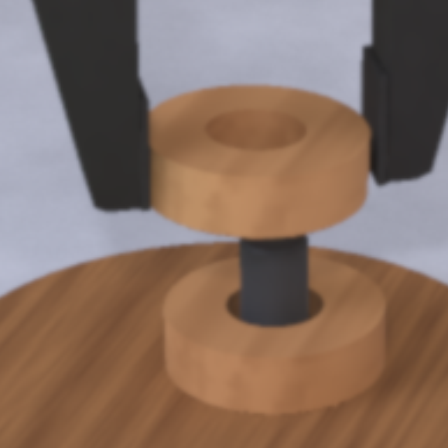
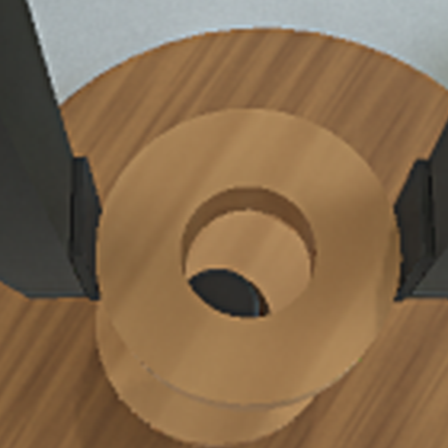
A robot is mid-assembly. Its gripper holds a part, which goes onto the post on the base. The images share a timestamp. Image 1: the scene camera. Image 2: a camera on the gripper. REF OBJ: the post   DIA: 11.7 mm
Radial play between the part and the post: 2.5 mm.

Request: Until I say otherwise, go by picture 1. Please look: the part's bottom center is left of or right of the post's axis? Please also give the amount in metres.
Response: Left, 0.003 m

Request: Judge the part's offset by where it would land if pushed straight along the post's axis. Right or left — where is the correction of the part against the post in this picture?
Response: Right

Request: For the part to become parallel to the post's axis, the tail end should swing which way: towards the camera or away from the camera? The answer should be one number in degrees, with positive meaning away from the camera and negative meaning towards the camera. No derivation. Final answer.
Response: -0.6

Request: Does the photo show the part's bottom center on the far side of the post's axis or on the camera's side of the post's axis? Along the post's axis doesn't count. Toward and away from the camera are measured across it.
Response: Camera's side
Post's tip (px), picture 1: (274, 236)
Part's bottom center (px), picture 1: (254, 189)
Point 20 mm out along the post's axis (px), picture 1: (272, 128)
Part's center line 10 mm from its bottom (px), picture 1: (255, 134)
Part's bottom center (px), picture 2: (248, 270)
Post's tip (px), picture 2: (218, 307)
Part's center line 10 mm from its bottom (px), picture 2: (248, 252)
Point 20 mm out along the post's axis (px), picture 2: (219, 276)
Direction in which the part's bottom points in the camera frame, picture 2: [0.04, 0.05, 1.00]
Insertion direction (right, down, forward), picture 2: [0.00, 0.05, 1.00]
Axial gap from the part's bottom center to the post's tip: 0.011 m
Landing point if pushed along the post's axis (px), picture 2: (245, 286)
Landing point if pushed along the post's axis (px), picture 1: (255, 247)
